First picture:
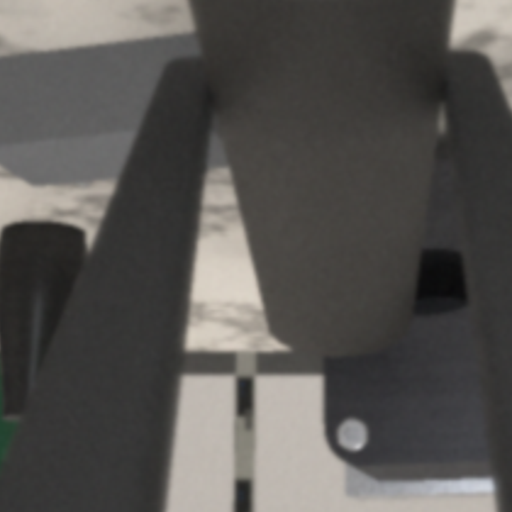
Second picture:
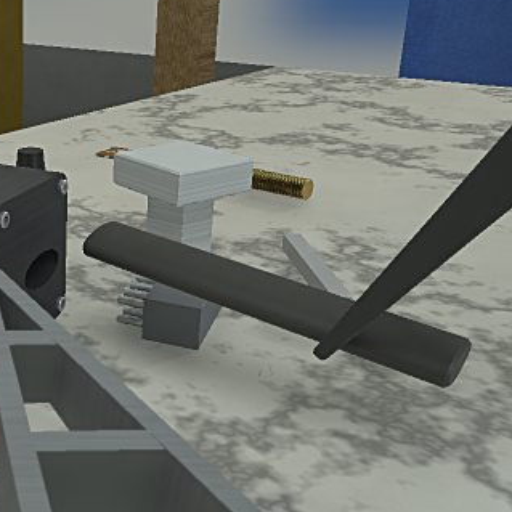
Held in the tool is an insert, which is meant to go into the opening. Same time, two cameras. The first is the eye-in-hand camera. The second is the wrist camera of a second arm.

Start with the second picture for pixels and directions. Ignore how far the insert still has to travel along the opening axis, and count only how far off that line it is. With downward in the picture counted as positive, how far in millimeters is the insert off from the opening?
-15.4 mm

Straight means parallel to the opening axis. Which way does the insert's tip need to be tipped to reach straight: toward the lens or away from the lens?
Toward the lens, by 5°.

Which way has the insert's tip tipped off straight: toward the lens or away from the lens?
Away from the lens, by 5°.

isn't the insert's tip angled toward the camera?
no

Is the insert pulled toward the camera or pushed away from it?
pushed

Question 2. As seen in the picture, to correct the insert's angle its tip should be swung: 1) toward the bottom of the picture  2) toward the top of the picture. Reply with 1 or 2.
1
